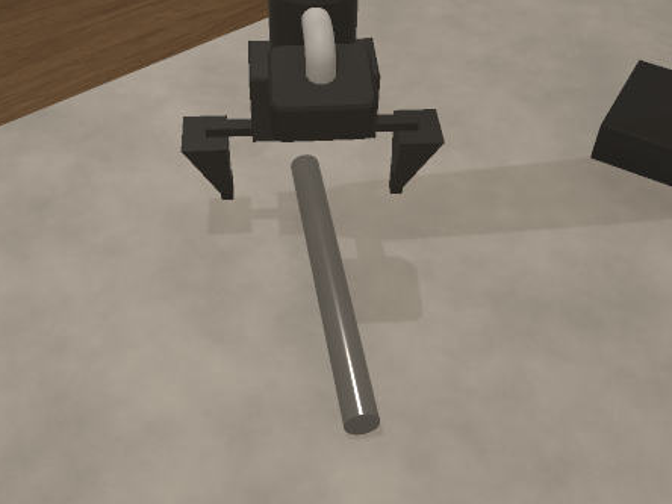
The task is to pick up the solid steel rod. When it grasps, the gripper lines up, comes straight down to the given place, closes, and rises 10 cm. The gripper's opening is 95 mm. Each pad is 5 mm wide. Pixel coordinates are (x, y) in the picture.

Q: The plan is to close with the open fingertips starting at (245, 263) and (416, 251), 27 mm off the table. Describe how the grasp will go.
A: The fingers miss it, and close on air.
